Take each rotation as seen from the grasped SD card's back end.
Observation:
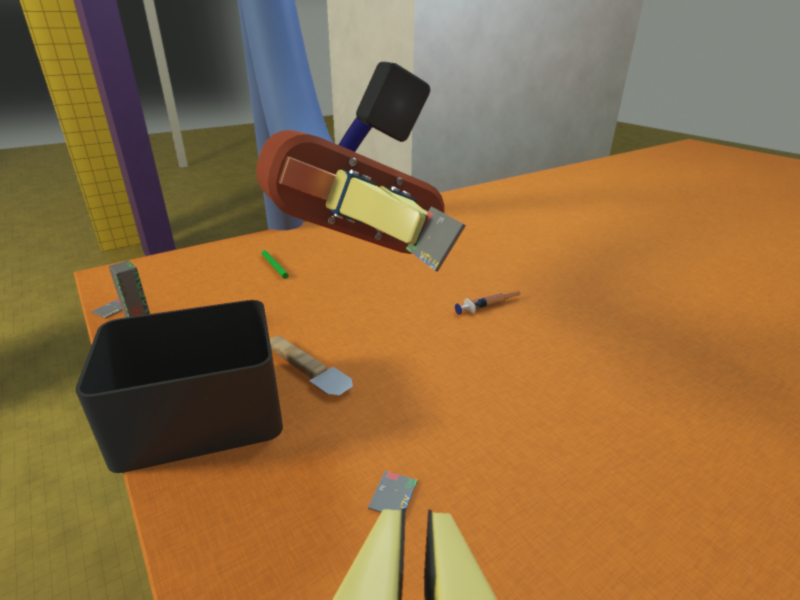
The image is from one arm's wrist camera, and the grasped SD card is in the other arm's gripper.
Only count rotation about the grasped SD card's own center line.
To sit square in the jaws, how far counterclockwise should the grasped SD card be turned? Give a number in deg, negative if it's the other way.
-9
